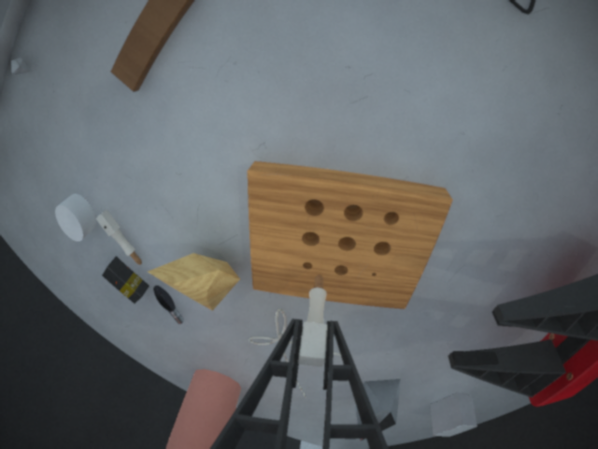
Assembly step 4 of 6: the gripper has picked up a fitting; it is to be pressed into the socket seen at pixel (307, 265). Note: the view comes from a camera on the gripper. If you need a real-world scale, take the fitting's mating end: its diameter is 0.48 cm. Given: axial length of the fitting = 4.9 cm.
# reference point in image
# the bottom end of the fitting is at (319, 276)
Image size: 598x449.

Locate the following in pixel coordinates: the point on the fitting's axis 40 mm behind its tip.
(313, 342)
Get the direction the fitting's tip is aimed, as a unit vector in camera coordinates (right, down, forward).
[0.12, -0.56, 0.82]
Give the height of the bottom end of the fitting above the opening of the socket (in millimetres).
8.3 mm
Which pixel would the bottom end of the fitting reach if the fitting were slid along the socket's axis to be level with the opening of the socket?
(320, 265)
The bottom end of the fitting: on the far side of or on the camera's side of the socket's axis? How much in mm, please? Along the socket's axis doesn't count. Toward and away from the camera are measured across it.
Camera's side, 1.6 mm
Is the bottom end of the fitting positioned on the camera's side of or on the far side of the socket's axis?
Camera's side
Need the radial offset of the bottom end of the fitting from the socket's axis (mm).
7.2 mm
